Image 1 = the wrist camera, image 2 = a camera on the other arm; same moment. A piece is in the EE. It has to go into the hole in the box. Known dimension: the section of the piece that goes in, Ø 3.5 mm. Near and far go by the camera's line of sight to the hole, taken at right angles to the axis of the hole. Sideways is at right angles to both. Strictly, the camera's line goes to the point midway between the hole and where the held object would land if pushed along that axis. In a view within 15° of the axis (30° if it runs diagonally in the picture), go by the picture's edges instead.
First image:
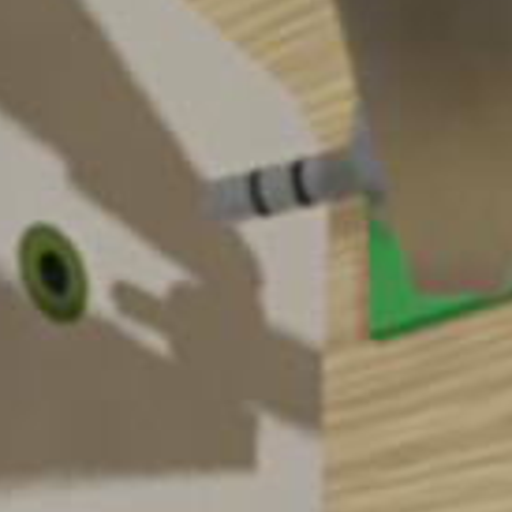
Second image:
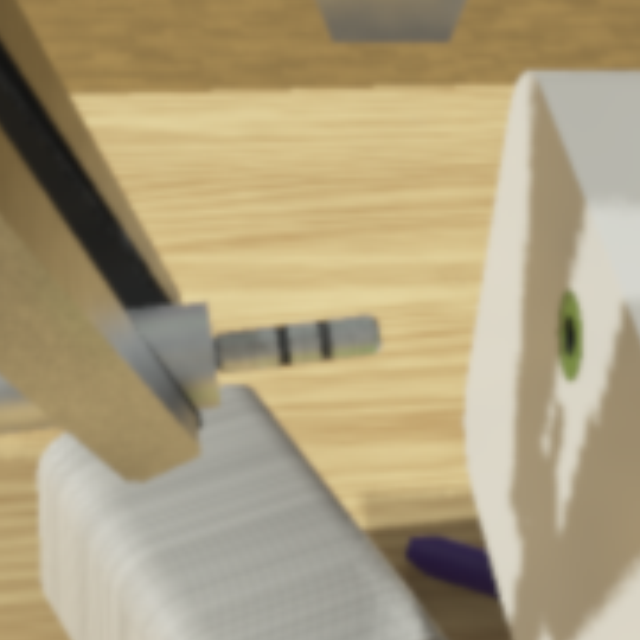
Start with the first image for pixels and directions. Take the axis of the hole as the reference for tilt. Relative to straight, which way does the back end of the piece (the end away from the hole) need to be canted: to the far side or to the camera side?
Camera side
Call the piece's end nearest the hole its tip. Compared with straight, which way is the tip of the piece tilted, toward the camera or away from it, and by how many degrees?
Toward the camera, 5.8°
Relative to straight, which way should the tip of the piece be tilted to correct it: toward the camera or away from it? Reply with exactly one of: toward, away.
away
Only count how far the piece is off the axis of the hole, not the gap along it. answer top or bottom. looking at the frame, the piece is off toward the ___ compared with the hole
top
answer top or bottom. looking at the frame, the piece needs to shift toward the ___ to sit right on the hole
bottom
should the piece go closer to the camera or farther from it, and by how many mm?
farther from the camera, 0.7 mm
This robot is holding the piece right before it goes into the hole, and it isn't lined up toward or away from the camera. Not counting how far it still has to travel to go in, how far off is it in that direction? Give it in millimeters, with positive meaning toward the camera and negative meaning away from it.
+0.7 mm
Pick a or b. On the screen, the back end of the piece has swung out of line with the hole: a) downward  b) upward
a
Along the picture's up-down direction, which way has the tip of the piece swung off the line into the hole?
Upward
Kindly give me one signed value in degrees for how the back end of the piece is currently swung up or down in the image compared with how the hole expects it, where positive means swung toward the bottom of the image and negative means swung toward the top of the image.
+4.0°
